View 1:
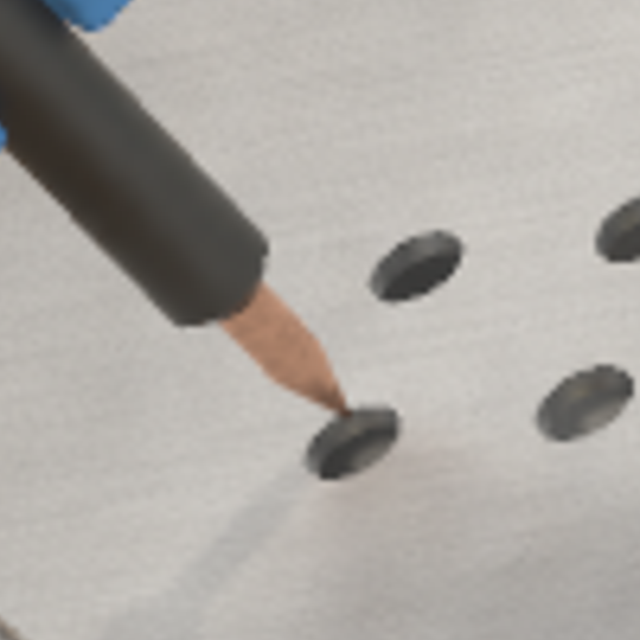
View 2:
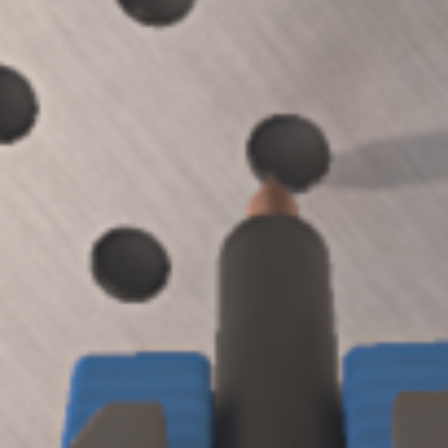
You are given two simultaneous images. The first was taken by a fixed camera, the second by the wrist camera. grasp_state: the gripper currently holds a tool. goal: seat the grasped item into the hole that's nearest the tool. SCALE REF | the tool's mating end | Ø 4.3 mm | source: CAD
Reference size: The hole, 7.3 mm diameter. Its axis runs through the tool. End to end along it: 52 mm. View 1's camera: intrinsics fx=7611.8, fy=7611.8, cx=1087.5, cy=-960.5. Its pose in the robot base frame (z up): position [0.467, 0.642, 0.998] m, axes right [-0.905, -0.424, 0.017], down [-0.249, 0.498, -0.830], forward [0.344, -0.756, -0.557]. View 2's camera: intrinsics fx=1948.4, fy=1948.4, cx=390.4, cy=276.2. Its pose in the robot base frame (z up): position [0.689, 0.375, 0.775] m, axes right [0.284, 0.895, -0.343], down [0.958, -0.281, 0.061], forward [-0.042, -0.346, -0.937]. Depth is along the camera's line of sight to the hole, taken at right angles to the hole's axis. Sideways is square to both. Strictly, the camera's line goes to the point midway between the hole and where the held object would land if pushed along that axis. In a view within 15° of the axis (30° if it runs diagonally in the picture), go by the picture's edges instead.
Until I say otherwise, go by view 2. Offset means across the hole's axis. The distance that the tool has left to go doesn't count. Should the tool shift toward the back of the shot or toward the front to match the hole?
Toward the front

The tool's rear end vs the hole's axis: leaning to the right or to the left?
right

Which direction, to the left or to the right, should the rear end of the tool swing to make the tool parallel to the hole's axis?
left
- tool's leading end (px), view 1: [348, 416]
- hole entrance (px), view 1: [352, 442]
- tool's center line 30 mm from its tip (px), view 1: [91, 145]
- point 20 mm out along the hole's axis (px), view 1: [234, 228]
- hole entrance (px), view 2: [288, 154]
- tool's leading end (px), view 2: [271, 180]
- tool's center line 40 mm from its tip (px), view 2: [279, 426]
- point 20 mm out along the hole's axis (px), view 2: [241, 239]
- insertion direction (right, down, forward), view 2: [0.13, -0.38, 0.92]
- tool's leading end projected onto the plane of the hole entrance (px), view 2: [271, 179]
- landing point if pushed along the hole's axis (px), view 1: [350, 418]
